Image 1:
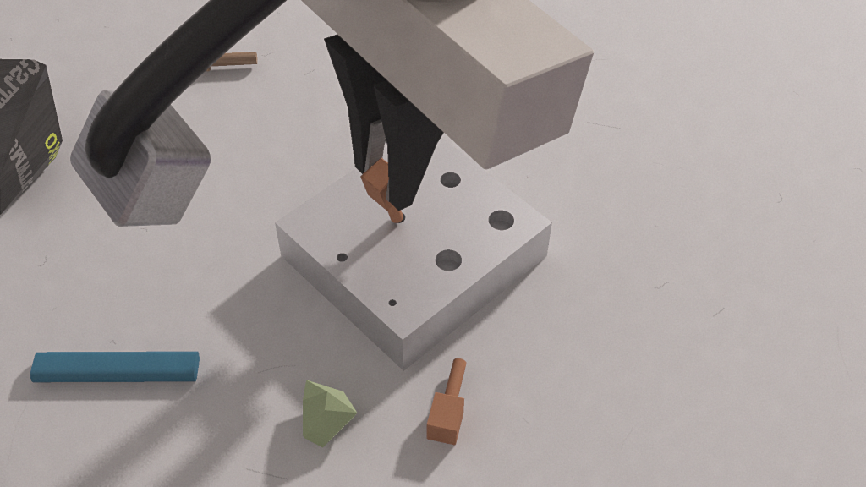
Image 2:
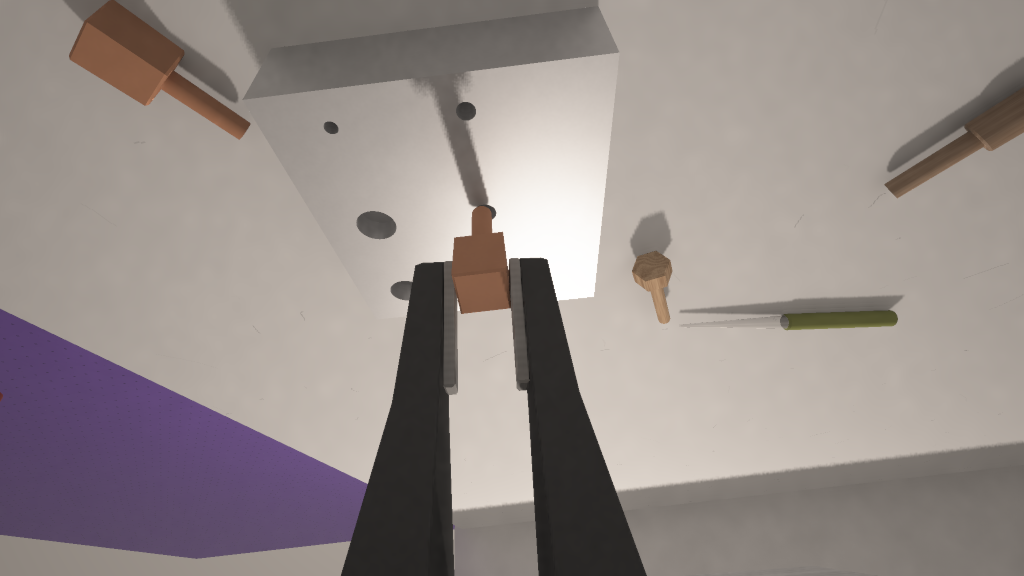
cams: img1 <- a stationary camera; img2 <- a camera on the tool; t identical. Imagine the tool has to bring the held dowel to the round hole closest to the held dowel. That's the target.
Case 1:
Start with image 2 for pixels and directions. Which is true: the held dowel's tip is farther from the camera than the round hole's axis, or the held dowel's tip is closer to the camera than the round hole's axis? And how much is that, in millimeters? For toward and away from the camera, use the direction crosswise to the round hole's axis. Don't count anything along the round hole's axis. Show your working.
Image 2: tip at (481, 214), round hole at (484, 213)
Image 1: tip at (396, 217), round hole at (397, 217)
Let g be the gap along the axis, d the offset away from image 2's camera, and s the offset to the right in image 2
s ≈ -0.9 mm
In image 2 it looks 0.4 mm out along the axis: 0.68 g + 0.74 d = 0.4
In image 1 it looks -0.4 mm across the axis (right is positive): 0.82 d - 0.57 s = -0.4
Solving: g = 1.8 mm, d = -1.1 mm
Answer: 1.1 mm closer
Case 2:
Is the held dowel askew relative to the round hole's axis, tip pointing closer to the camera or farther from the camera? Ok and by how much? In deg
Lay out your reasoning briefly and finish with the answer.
Tip at (481, 214)
30 mm back along its center line: (482, 283)
If it were straight, that would be at (485, 304)
The difference has a component of 17.7 px closer to the camera
At about 2.65 px/mm, that's 17.7 / 2.65 = 6.7 mm
Its rear end leans asin(6.7 / 30) = 13° that way, so its tip points farther from the camera
Answer: 13° farther
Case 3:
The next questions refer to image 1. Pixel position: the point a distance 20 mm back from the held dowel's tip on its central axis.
(387, 192)
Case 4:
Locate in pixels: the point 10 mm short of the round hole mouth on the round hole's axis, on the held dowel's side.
(397, 202)
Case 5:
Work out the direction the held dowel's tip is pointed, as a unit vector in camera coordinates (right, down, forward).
[0.16, 0.48, 0.86]
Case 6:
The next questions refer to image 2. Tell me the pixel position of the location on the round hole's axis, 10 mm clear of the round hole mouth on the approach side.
(486, 239)
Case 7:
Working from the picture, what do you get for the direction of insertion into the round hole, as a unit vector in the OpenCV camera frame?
[-0.06, -0.80, 0.60]
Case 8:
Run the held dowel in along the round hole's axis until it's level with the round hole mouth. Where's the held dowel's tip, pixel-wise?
(481, 210)
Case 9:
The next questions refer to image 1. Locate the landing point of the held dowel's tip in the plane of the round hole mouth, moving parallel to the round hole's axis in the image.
(396, 219)
